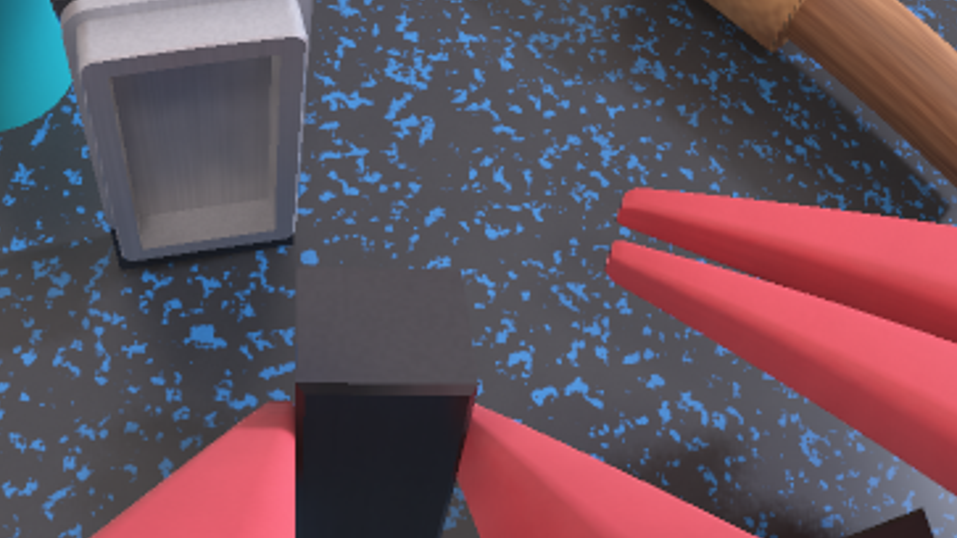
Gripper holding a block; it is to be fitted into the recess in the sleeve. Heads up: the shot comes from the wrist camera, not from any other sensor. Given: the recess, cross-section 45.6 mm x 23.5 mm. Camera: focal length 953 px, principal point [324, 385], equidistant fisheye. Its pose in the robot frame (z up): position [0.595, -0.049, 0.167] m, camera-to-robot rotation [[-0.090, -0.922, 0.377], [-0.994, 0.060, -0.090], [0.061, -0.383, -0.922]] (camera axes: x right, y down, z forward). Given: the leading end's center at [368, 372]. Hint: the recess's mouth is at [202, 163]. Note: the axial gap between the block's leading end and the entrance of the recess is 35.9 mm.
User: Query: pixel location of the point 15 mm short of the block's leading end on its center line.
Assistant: [373, 456]
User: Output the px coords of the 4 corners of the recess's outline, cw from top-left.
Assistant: [107, 77], [280, 54], [274, 230], [142, 249]
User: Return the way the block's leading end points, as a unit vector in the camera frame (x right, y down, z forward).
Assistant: [-0.02, -0.77, 0.64]
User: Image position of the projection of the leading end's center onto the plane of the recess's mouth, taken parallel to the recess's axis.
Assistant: [321, 171]
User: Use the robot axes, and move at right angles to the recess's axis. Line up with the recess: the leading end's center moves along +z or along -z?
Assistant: +z
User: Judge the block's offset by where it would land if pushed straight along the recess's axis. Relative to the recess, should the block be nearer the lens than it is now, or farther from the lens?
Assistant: Nearer
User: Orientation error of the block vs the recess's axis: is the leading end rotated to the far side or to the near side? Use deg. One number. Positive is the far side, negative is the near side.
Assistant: 18
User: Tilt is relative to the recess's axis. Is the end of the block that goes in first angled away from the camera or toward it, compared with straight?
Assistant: away
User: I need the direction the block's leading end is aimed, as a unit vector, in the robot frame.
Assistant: [0.95, -0.09, -0.29]
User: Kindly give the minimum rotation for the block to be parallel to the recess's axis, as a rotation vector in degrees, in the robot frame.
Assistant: [2, -17, 11]
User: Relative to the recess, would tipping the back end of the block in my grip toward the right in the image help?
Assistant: Yes
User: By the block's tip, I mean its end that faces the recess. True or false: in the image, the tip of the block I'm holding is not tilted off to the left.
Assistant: True
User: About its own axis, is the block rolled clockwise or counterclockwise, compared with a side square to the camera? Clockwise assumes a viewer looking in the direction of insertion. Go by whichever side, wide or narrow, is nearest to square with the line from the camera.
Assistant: Clockwise
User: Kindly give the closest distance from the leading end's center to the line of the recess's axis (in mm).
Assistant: 20.2
